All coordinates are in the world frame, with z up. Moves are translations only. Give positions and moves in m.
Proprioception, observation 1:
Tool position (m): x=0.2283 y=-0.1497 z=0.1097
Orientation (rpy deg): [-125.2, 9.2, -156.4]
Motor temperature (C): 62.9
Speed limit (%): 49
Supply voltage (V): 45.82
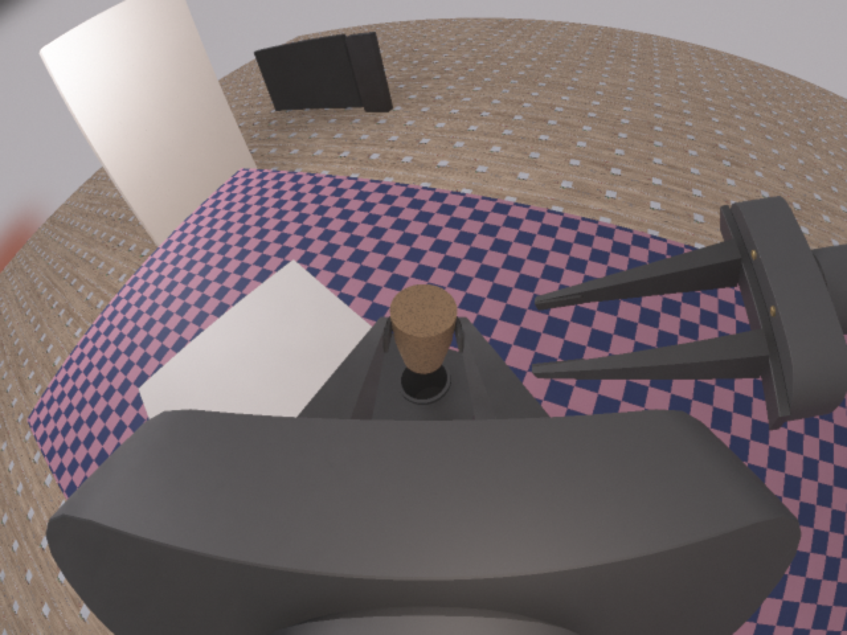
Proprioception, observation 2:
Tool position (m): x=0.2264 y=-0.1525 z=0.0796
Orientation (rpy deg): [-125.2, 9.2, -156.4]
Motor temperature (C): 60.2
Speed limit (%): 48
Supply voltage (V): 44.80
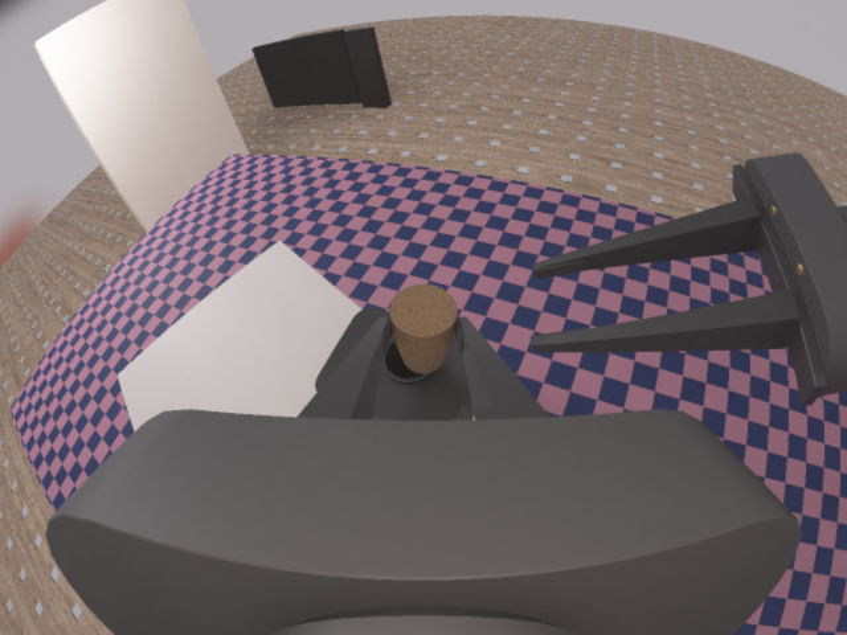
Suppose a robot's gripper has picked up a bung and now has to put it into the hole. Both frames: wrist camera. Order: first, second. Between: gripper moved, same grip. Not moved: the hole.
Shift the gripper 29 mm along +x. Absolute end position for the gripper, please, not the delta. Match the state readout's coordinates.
x=0.2554 y=-0.1525 z=0.0796

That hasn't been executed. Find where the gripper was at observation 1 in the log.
x=0.2283 y=-0.1497 z=0.1097

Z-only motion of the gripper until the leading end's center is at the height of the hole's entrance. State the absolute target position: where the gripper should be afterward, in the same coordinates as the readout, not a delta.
x=0.2264 y=-0.1525 z=0.0698

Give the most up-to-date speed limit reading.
48%
